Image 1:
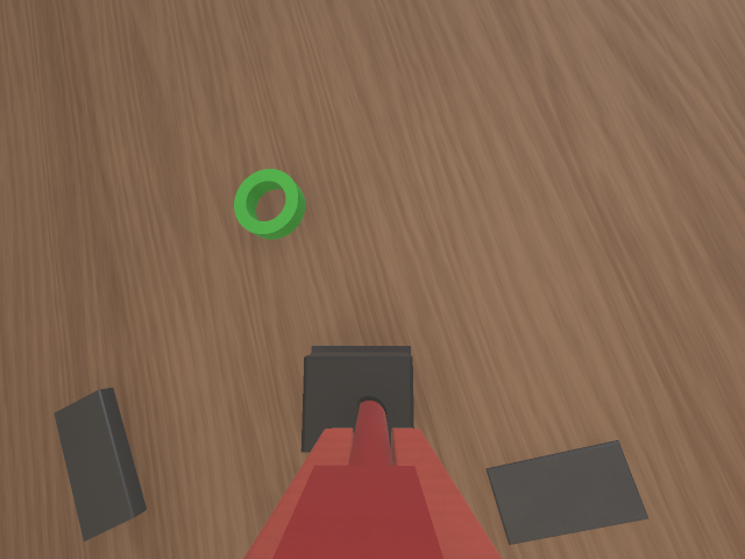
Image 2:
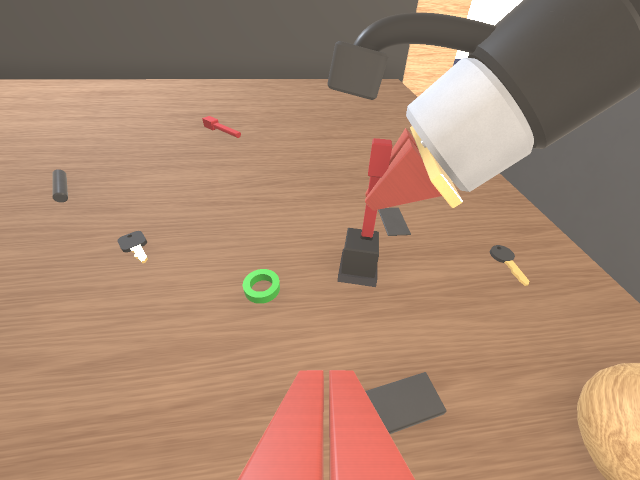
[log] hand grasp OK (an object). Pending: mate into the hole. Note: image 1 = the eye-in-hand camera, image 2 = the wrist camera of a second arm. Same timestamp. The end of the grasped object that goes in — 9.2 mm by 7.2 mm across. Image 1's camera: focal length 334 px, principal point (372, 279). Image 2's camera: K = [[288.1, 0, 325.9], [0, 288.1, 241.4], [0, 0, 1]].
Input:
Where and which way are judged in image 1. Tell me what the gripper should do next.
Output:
It's lined up and straight, so slide it straight in.
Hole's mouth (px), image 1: (368, 415)
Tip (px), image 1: (369, 417)
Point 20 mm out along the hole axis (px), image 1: (367, 436)
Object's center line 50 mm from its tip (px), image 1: (364, 512)
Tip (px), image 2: (367, 235)
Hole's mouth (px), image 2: (366, 237)
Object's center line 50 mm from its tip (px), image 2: (376, 175)
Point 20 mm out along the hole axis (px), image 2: (370, 215)
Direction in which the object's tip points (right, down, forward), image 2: [-0.06, 0.82, 0.57]
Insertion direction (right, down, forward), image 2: [-0.06, 0.82, 0.56]
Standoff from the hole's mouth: 2.1 mm
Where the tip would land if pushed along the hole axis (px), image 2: (366, 237)
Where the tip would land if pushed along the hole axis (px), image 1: (369, 415)
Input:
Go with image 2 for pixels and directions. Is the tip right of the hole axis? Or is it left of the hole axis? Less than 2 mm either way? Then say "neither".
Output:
neither
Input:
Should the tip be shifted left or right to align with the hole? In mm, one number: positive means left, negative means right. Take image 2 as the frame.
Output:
0.1
